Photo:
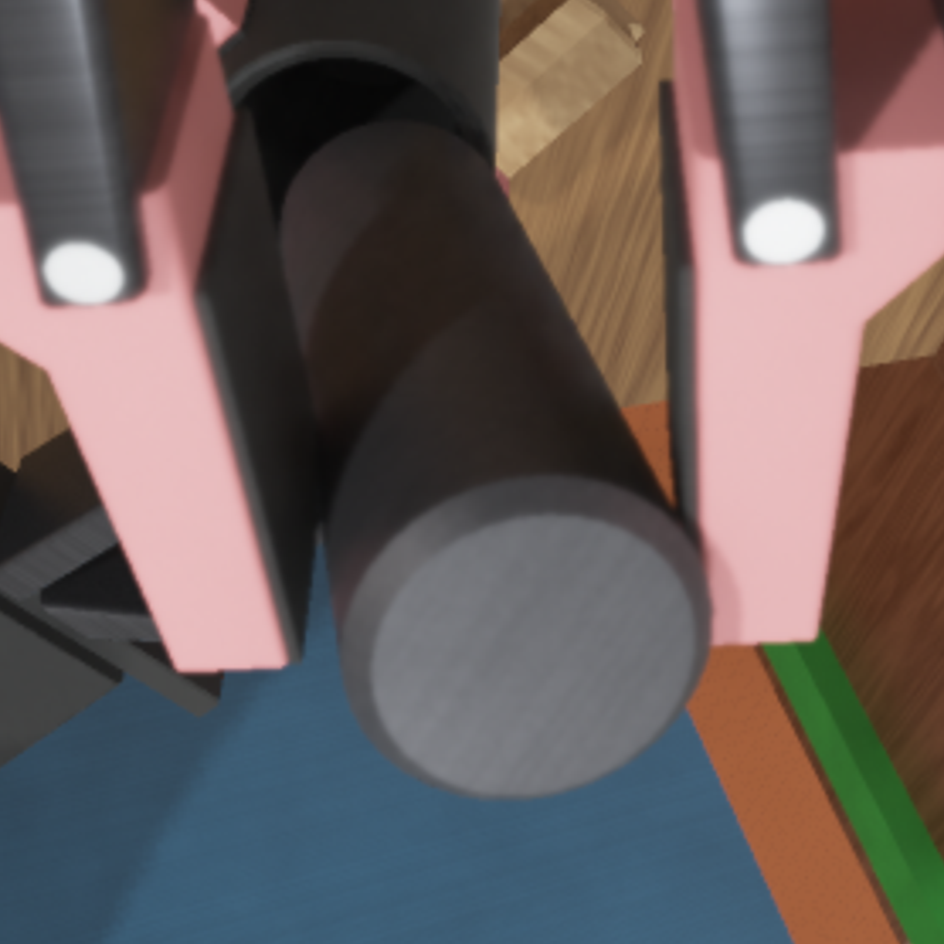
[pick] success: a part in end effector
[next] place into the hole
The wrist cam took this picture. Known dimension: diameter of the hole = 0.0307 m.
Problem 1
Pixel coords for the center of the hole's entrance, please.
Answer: (344, 174)
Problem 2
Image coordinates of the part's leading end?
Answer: (393, 225)
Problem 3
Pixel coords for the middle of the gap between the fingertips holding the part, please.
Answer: (495, 550)
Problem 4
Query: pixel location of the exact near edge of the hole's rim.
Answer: (357, 67)
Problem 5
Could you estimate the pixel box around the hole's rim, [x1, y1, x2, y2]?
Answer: [219, 65, 469, 273]
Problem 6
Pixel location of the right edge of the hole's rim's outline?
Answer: (468, 190)
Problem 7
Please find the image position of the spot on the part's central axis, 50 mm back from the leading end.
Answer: (451, 401)
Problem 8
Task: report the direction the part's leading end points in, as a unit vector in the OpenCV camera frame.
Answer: [-0.19, -0.37, 0.91]
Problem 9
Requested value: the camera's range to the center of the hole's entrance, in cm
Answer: 21.1 cm
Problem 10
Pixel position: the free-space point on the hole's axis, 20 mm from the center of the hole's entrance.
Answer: (330, 273)
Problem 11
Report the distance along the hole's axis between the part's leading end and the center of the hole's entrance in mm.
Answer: 6.7 mm
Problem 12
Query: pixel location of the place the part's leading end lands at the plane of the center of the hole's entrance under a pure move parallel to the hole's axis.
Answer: (397, 193)
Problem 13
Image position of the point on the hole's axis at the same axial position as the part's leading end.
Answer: (340, 205)
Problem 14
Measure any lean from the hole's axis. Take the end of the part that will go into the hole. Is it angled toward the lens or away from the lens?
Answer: Away from the lens
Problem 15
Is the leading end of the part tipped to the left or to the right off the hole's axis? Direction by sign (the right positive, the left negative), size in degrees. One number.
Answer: -8
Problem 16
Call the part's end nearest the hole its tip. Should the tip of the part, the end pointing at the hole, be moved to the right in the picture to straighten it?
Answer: Yes
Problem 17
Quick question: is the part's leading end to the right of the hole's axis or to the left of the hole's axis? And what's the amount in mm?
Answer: right, 6.6 mm
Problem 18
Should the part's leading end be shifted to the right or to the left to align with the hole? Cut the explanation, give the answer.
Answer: left
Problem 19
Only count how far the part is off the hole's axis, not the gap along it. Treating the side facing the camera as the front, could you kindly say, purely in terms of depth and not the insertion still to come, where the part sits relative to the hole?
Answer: Behind it
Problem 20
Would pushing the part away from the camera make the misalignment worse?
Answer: Yes
